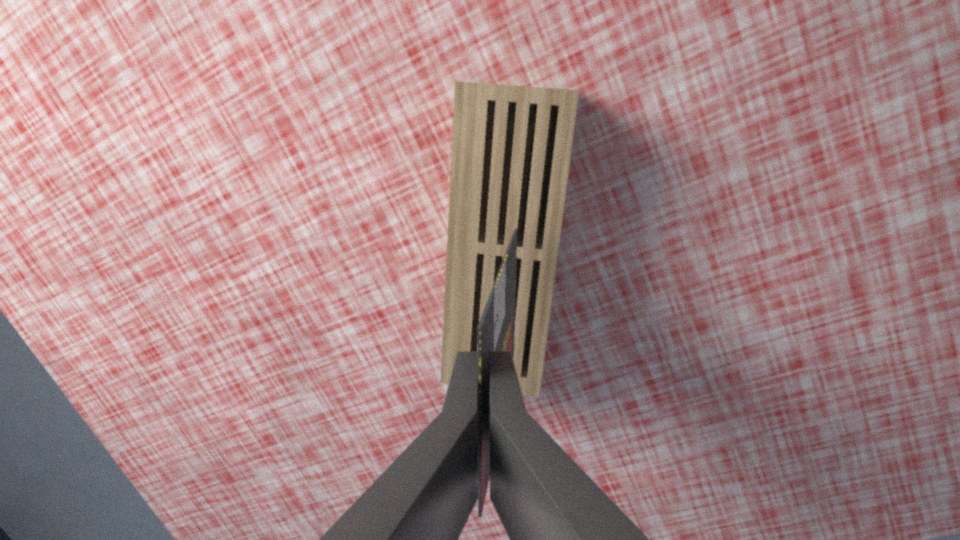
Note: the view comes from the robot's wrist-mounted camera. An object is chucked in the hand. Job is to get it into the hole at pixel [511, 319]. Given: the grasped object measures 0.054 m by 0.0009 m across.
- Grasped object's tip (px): [514, 293]
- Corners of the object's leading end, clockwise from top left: [514, 231], [517, 231], [514, 350], [512, 349]
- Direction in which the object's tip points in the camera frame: [0.16, -0.33, 0.93]
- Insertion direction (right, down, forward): [0.16, -0.33, 0.93]

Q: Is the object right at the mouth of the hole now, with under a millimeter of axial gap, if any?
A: No
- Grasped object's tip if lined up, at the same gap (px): [509, 330]
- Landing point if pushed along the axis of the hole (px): [517, 283]

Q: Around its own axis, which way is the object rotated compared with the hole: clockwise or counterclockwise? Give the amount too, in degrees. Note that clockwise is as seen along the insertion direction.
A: 4.1° counterclockwise

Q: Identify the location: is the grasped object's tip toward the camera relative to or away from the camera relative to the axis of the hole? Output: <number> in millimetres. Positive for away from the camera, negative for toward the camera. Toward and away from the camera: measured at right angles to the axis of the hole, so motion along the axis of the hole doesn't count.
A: -16.7

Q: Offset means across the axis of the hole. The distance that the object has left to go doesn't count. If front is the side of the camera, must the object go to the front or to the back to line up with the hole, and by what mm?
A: To the back, 16.7 mm.

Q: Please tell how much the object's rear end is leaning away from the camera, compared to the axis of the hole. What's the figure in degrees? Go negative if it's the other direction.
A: 0.0
